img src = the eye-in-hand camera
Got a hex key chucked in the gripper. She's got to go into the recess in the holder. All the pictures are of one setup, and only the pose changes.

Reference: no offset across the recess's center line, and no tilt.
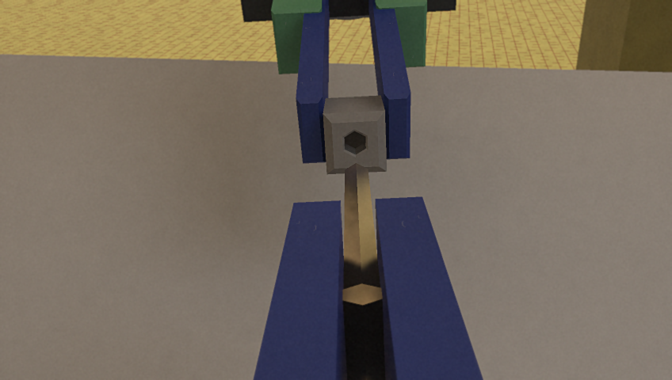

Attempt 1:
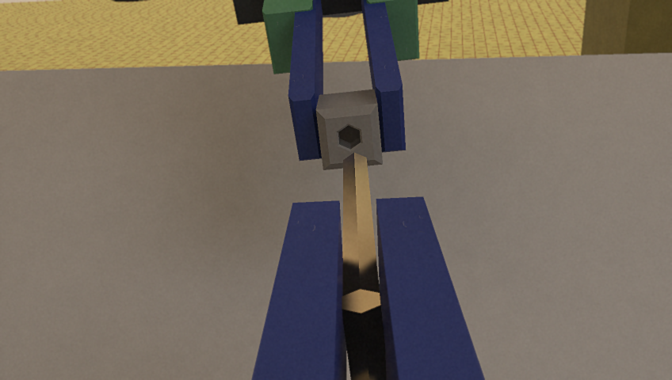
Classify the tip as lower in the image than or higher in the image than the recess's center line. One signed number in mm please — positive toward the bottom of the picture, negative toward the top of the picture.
-1.2
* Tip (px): [355, 164]
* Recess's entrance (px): [349, 137]
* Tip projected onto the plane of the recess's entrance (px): [354, 133]

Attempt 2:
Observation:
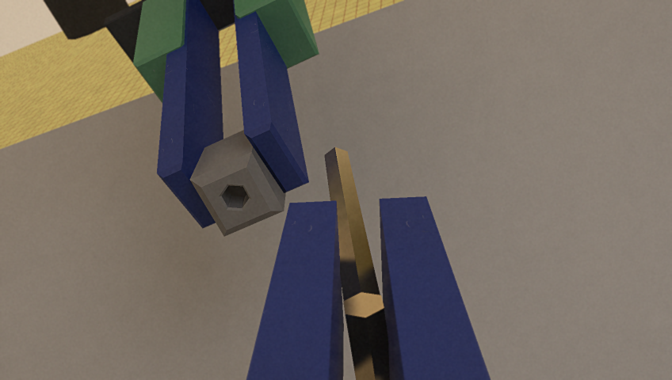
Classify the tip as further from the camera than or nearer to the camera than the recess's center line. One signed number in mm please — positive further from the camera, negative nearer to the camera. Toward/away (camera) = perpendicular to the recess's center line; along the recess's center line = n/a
-14.9
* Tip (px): [336, 158]
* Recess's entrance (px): [235, 197]
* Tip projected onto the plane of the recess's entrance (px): [336, 150]

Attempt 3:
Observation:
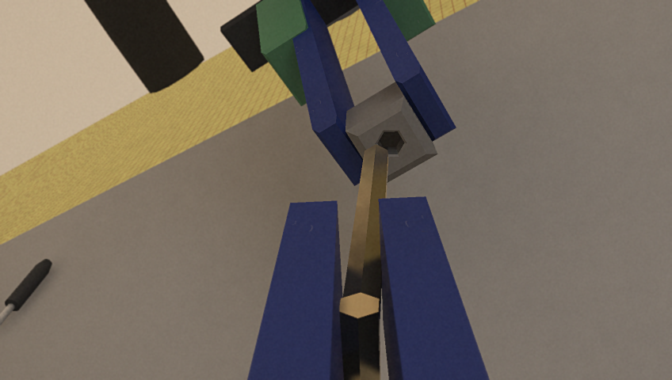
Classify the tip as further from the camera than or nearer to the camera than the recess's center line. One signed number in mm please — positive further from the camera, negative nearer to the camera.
-1.6
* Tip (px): [376, 156]
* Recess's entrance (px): [391, 143]
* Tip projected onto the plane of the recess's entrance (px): [374, 139]

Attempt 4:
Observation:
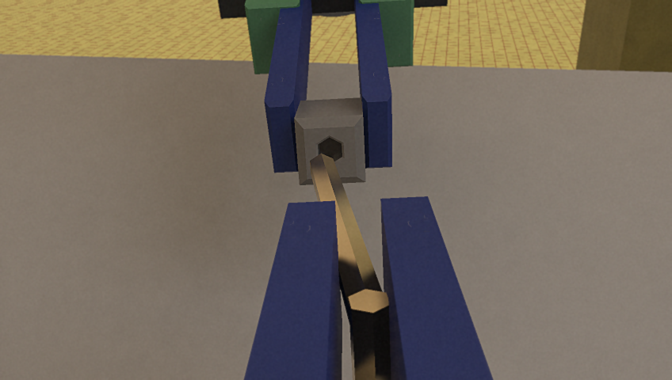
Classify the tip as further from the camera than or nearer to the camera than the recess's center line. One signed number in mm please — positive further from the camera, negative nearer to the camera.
+0.4
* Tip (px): [321, 165]
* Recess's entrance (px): [330, 151]
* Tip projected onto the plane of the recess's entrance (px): [323, 152]

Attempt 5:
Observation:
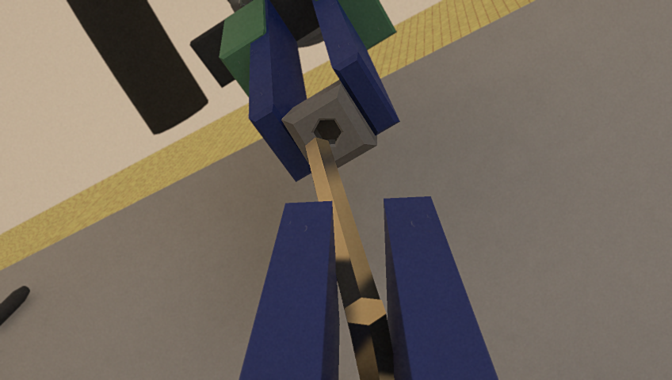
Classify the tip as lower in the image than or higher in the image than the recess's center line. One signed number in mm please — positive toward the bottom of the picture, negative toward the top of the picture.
+2.0
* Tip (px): [317, 148]
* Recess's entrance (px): [327, 132]
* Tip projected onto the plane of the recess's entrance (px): [321, 141]

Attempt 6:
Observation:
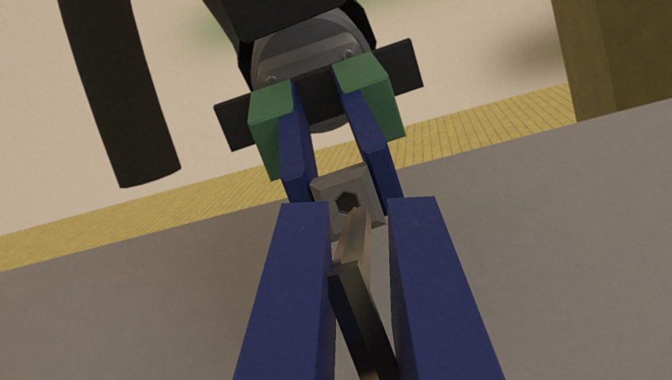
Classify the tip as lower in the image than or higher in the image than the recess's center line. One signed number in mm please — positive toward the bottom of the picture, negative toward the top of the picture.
+0.6
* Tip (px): [358, 218]
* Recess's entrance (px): [347, 203]
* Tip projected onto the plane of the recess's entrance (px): [356, 206]

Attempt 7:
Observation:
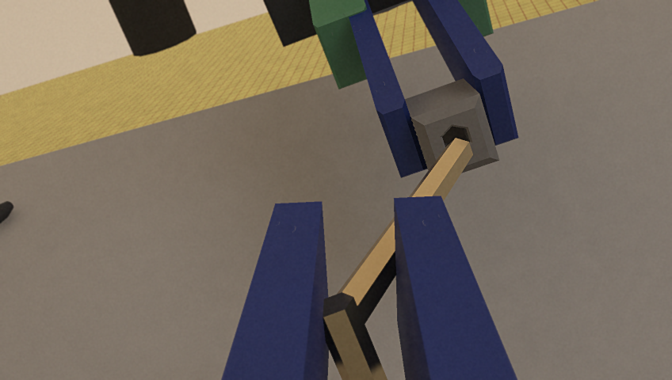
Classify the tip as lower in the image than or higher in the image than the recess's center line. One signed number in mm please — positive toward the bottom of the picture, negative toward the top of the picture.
-0.6
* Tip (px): [460, 149]
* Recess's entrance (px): [456, 139]
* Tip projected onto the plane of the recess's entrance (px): [452, 137]
